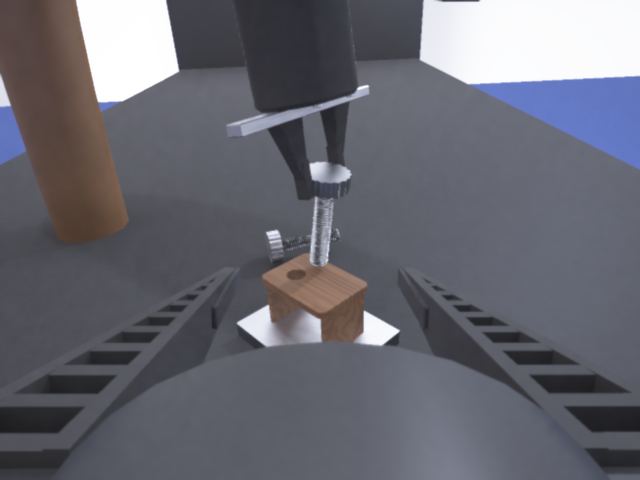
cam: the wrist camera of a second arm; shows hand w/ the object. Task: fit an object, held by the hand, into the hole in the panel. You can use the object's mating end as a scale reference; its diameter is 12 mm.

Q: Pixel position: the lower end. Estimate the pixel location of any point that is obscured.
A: [318, 261]
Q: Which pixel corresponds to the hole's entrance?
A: [296, 274]
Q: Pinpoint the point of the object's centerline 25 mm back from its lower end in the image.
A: [321, 230]
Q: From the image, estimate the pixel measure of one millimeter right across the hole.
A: 1.5
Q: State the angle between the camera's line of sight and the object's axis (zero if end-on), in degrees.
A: 53
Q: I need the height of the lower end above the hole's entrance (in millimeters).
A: 4.4
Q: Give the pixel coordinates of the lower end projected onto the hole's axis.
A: [295, 269]
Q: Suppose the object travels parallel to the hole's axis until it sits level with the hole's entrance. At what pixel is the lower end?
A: [318, 267]
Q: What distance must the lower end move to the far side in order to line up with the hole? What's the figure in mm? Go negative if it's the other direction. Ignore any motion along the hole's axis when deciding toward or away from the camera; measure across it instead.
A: -7.2
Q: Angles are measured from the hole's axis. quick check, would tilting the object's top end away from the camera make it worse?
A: no
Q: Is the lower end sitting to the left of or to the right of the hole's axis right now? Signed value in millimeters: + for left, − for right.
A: -15.5
